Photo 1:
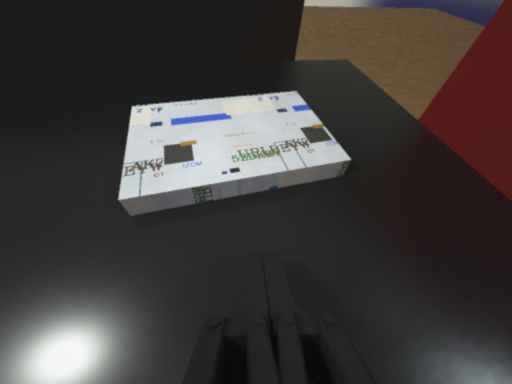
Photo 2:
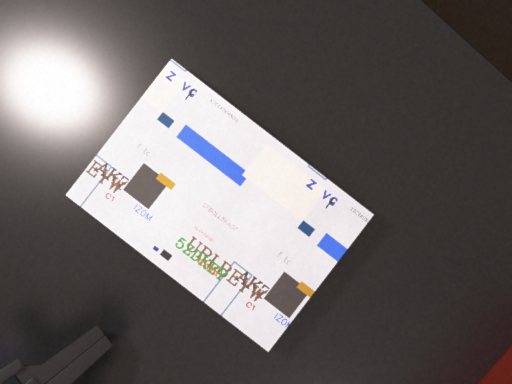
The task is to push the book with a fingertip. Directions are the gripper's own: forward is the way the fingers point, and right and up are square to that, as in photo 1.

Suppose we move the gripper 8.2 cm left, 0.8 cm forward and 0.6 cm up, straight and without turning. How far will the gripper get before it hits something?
All the way

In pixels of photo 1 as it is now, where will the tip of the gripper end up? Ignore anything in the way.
(125, 252)

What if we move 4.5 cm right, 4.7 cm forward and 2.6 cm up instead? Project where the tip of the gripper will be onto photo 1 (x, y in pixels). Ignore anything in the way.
(314, 204)

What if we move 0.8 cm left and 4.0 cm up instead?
(248, 204)
